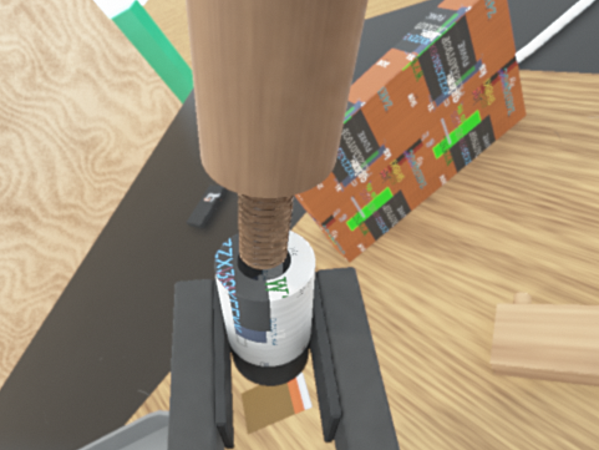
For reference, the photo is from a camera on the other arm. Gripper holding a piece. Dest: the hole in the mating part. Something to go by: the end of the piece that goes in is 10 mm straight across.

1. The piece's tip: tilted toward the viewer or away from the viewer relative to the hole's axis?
Away

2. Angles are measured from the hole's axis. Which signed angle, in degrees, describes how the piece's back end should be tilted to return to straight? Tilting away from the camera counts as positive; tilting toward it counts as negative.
+3°
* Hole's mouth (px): [264, 260]
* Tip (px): [263, 251]
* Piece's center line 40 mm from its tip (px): [273, 45]

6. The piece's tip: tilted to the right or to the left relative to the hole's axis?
Left

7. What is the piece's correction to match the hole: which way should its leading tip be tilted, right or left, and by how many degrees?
Right, 4 degrees
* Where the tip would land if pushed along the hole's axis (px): [263, 253]
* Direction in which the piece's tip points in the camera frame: [0.02, 0.59, 0.81]

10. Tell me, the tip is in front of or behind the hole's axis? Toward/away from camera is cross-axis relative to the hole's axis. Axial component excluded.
Behind

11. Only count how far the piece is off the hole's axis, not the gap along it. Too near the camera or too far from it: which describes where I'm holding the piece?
Too far from it.
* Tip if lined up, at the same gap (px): [263, 258]

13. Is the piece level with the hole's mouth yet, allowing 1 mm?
Yes
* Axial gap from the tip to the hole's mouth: 0.6 mm
